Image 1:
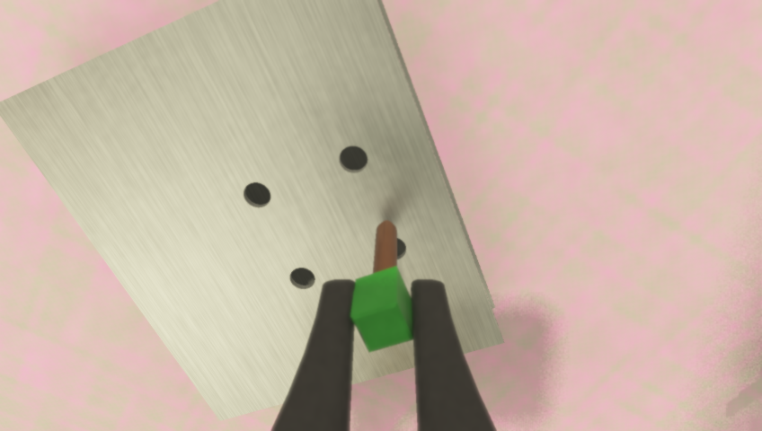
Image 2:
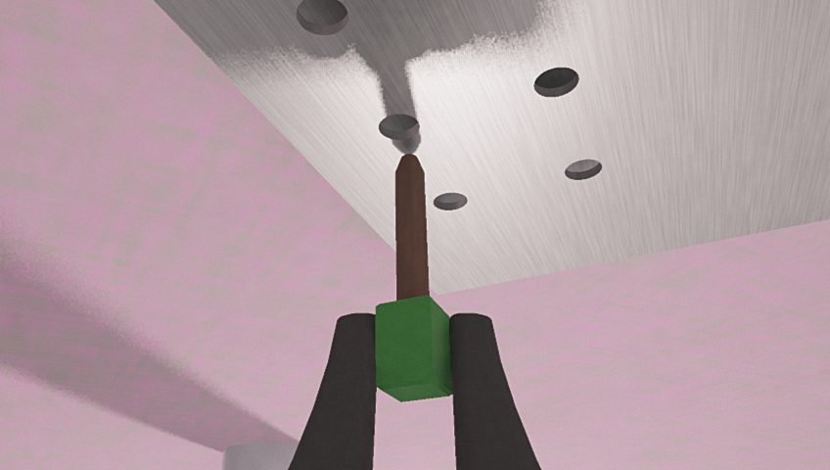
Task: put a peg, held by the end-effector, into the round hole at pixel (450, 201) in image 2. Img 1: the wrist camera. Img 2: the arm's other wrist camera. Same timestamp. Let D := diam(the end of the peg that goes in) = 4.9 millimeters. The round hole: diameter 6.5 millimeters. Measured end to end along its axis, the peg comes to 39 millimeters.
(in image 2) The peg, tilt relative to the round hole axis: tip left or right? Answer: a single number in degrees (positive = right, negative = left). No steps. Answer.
1

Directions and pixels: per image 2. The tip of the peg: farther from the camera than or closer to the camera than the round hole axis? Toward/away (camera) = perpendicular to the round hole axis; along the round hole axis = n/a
Closer

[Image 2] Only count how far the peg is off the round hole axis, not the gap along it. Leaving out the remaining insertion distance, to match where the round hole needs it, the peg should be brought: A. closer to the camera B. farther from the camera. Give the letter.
B

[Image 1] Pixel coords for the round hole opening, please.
(353, 159)

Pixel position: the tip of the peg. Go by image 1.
(386, 225)

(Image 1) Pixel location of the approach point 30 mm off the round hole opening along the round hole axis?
(337, 217)

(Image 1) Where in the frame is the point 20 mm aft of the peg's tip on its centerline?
(384, 270)

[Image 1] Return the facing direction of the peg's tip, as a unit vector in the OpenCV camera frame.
[0.03, -0.44, 0.90]

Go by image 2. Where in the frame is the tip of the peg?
(409, 158)

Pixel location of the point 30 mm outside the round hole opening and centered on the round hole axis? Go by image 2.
(462, 356)

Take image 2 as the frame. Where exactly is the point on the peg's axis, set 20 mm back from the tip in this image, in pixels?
(412, 268)

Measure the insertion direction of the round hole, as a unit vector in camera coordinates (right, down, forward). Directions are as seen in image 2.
[-0.04, -0.88, 0.48]

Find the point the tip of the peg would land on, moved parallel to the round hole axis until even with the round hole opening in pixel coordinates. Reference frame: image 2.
(409, 153)

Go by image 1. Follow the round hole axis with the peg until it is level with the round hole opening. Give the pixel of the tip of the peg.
(386, 223)

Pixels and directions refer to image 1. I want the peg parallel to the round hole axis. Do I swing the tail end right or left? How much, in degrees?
1 degree left
